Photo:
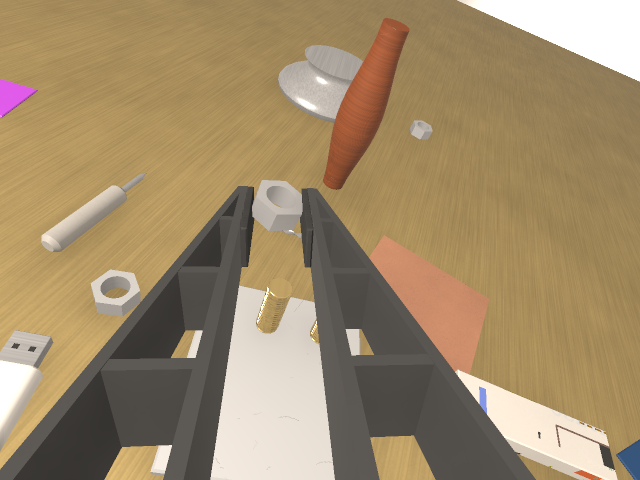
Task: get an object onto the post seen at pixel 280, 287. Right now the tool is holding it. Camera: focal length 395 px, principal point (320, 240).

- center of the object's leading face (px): (273, 214)
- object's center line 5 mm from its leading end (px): (278, 204)
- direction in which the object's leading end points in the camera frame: [-0.40, 0.64, 0.66]
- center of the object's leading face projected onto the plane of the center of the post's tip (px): (260, 260)
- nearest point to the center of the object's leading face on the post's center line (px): (297, 242)
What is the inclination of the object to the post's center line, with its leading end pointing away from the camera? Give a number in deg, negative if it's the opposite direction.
-1.6
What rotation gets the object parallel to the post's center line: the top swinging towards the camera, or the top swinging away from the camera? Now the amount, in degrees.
1.6° towards
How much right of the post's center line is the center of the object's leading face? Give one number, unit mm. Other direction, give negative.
-10.7
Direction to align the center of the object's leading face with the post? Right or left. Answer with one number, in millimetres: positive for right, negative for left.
10.7
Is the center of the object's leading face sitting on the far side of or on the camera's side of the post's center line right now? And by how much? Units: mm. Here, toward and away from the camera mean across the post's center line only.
9.5 mm to the far side
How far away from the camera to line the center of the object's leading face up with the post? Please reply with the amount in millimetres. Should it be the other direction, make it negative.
-9.5
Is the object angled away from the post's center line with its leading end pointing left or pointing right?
left
